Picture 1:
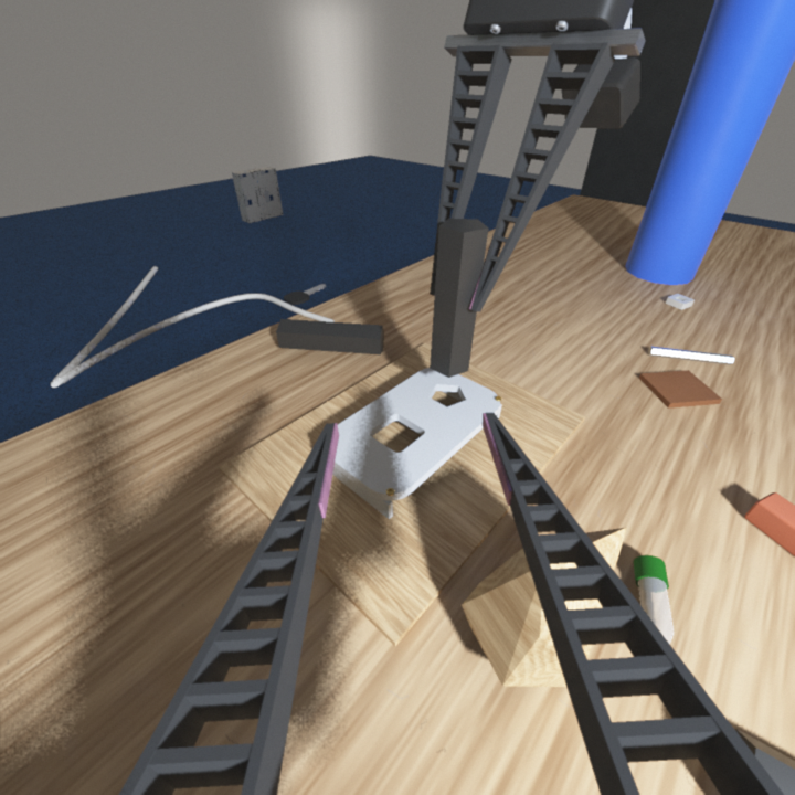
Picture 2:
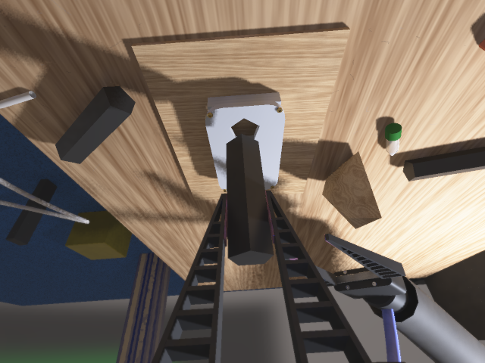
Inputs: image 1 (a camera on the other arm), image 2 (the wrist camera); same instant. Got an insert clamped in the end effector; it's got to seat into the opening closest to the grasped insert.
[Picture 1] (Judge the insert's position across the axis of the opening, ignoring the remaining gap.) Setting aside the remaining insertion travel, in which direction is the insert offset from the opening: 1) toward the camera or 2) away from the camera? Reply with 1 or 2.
2

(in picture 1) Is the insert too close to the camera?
No.

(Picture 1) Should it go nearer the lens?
Yes
